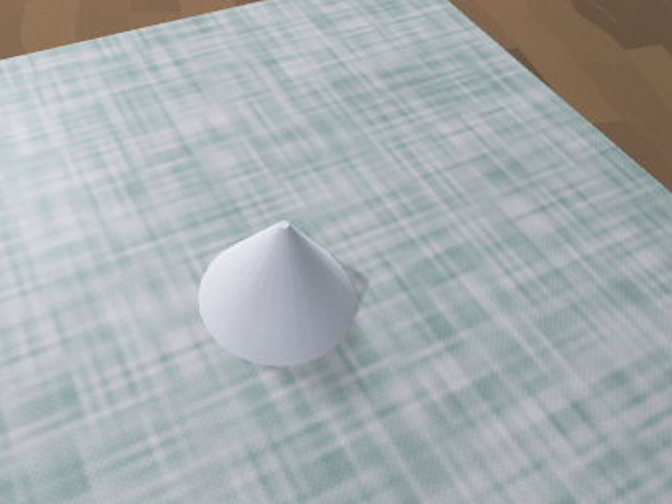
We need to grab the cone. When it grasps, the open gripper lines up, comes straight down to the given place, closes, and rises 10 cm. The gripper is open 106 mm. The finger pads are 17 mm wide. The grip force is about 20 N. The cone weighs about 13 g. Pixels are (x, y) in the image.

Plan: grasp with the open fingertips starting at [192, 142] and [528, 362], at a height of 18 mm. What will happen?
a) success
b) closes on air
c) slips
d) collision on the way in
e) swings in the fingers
c
